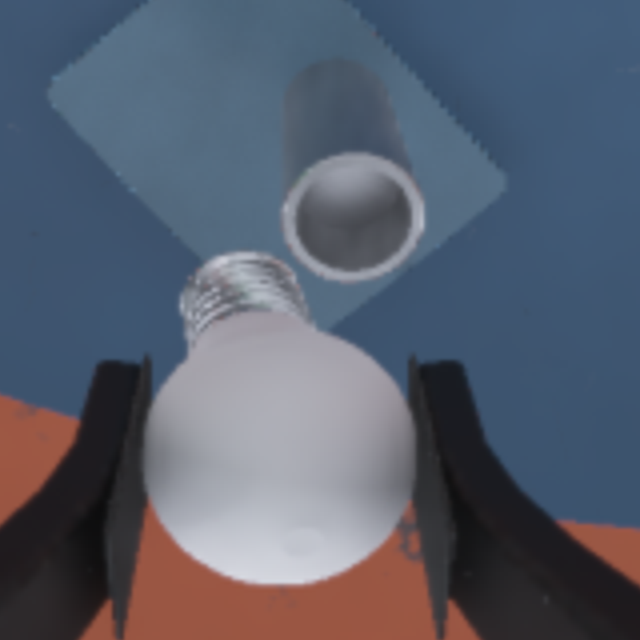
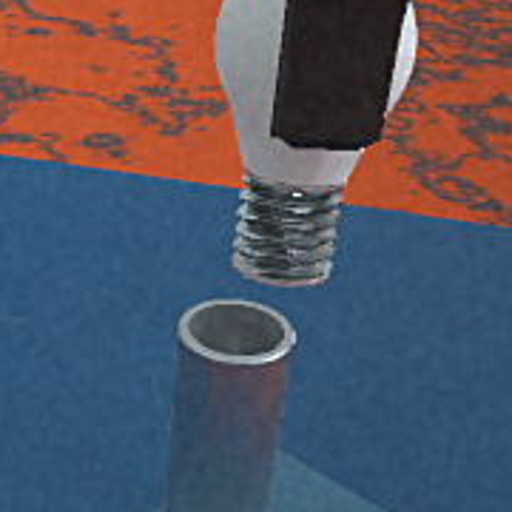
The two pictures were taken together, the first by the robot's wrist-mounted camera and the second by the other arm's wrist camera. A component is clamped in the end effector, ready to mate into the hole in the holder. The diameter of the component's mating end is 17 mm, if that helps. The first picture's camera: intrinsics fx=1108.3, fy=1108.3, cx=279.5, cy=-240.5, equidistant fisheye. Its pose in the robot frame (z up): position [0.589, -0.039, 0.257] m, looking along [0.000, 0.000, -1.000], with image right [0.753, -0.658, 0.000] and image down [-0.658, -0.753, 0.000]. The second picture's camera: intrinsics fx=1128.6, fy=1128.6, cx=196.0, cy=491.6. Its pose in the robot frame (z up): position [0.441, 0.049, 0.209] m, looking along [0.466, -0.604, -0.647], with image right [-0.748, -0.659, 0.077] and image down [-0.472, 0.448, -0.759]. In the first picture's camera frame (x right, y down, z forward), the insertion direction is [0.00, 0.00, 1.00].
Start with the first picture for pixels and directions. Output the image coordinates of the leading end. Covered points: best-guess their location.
[241, 299]
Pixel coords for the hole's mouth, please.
[353, 220]
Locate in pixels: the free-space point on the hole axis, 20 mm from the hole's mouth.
[362, 275]
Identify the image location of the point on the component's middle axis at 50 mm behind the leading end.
[300, 536]
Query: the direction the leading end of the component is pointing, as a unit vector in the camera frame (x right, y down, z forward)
[-0.15, -0.05, 0.99]
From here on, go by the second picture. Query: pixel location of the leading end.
[279, 270]
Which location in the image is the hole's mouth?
[236, 329]
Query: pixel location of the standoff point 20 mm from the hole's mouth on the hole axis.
[247, 234]
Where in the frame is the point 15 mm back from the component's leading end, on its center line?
[293, 181]
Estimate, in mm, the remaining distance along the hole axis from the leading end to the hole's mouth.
22 mm
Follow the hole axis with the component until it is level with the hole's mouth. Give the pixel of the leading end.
[264, 379]
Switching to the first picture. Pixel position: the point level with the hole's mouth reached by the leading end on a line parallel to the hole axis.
[245, 234]
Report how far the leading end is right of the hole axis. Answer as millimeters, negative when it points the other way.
-17
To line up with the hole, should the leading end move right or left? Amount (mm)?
right, 17 mm
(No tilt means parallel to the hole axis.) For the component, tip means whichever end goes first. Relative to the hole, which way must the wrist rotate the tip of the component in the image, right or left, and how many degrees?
Right, 8 degrees
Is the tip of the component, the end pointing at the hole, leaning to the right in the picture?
No
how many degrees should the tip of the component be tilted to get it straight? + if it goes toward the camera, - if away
-3°
